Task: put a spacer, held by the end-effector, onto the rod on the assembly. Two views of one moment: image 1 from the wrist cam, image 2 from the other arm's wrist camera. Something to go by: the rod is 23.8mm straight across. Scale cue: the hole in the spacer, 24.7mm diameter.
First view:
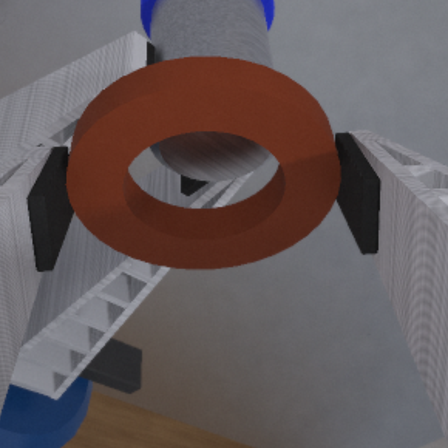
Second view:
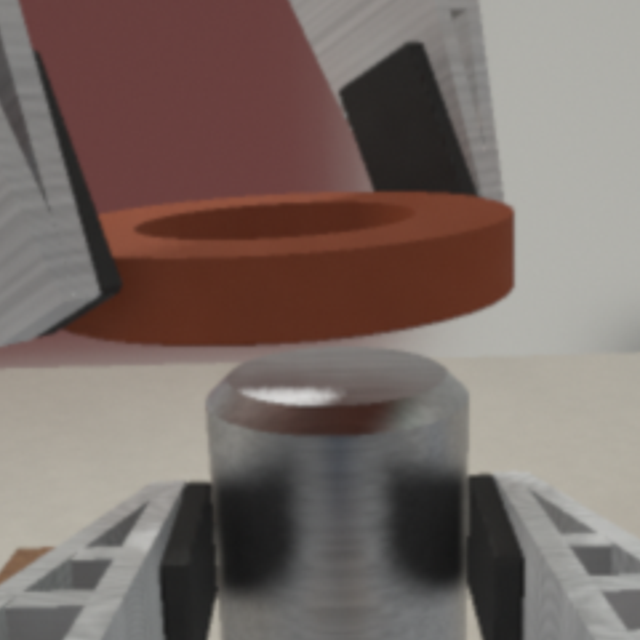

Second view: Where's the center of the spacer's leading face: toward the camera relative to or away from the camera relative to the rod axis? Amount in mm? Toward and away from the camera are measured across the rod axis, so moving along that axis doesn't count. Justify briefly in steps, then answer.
The second view: leading end at (280, 293), rod at (336, 373)
The first view: leading end at (203, 158), rod at (216, 143)
Let g be the gap along the axis, d the offset away from the second view's camera, and s the offset to the right in the second view
s ≈ -4.8 mm
In the second view it looks 7.3 mm out along the axis: 0.96 g + 0.27 d + 0.01 s = 7.3
In the first view it looks -2.2 mm across the axis (right is positive): 0.72 d + 0.69 s = -2.2
Solving: g = 7.2 mm, d = 1.5 mm
So: Away, 1.5 mm
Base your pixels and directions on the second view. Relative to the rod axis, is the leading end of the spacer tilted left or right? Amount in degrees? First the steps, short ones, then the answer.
Leading end at (280, 293)
10 mm back along its center line: (272, 179)
If it were straight, that would be at (275, 179)
The difference has a component of 3.1 px left
At about 11.57 px/mm, that's 3.1 / 11.57 = 0.3 mm
Its rear end leans asin(0.3 / 10) = 2° that way, so its leading end points right
So: Right, 2 degrees
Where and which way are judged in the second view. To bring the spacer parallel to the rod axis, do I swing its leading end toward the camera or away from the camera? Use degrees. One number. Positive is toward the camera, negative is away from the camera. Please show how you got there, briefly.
If it were straight, the spacer would be seen about 79° from end-on
It's seen about 80° from end-on
Its rear end leans 80 - 79 = 1° away from the camera, so its leading end points toward the camera
So: -1
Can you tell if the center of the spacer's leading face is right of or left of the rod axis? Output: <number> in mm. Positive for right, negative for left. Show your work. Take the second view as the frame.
Leading end at (280, 293), rod at (336, 373)
Gap along the axis ≈ 7.2 mm
Pushed straight on, it lands at (283, 371)
Its miss has a component of 52.7 px left
Scale that way ≈ 11.05 px/mm
Offset = 52.7 / 11.05 = 4.8 mm
So: -4.8
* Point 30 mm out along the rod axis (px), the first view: (227, 300)
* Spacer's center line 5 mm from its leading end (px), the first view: (204, 182)
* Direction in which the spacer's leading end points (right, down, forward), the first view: [-0.04, -0.67, 0.74]
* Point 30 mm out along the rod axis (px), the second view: (327, 20)
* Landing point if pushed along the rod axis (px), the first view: (201, 126)
